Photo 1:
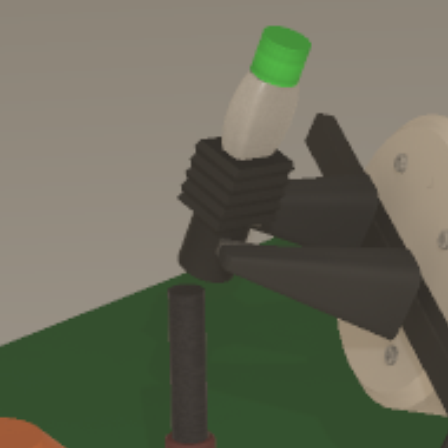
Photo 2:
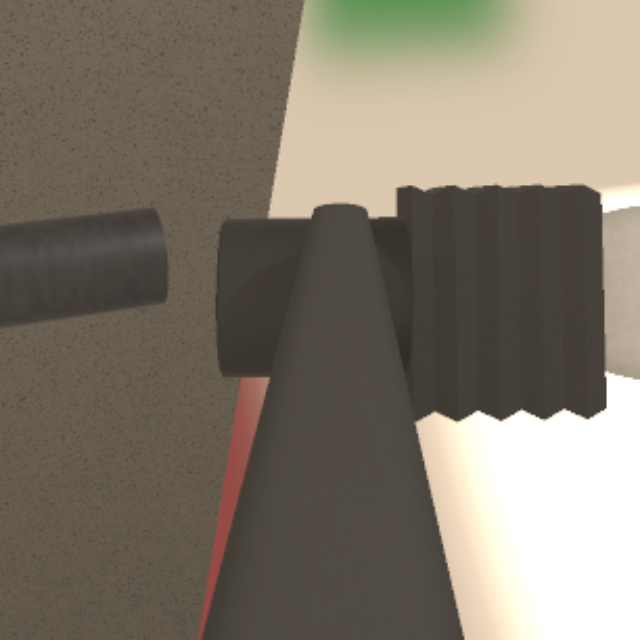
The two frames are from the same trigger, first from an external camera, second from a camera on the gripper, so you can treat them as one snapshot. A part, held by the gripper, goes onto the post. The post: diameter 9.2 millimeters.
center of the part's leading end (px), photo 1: (205, 267)
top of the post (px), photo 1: (186, 289)
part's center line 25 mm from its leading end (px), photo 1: (235, 181)
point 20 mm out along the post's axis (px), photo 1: (184, 212)
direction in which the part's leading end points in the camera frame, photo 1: [-0.29, 0.87, 0.39]
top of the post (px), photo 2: (156, 255)
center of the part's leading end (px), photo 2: (223, 297)
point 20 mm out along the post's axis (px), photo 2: (352, 229)
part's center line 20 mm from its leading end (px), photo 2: (436, 294)
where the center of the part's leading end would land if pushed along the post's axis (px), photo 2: (166, 305)
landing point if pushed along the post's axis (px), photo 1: (205, 287)
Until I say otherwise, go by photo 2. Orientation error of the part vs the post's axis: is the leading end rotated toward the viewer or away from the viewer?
away
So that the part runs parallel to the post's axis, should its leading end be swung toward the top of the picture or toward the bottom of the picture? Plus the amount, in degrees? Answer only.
7.6 degrees down
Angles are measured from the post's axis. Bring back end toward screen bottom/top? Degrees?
Toward screen top, 7.6°
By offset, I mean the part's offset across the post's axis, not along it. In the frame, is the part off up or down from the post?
down
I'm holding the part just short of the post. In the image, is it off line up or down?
down
